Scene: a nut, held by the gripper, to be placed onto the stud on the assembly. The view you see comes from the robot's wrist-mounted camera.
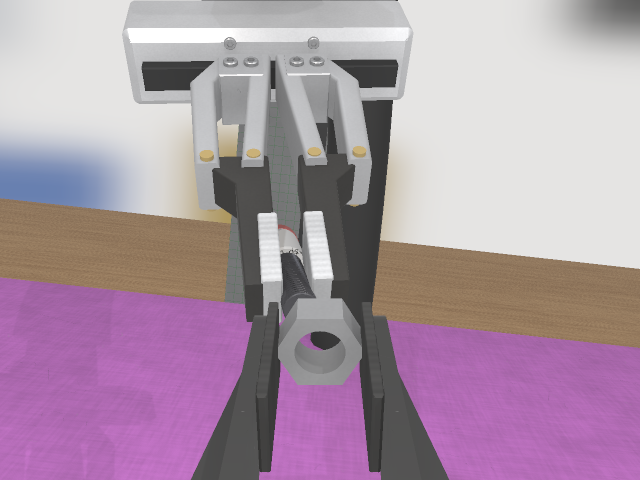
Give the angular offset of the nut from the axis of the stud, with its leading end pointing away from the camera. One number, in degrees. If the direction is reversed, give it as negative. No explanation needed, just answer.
-6

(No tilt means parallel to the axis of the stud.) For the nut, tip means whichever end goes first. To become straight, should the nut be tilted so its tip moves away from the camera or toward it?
It should be tilted so its tip moves away from the camera.

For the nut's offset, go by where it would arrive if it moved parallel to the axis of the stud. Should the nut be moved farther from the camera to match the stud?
Yes

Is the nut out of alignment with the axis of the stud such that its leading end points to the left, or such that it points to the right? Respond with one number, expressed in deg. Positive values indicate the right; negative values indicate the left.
11
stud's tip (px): (301, 310)
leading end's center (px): (319, 330)
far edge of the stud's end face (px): (307, 325)
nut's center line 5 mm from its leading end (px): (319, 343)
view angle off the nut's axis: 33°
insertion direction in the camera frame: [-0.15, -0.26, 0.95]
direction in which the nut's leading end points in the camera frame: [0.00, -0.41, 0.91]
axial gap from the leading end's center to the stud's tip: 0.030 m
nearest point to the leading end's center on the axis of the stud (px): (318, 361)
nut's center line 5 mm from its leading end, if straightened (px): (323, 339)
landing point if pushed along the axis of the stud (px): (302, 284)
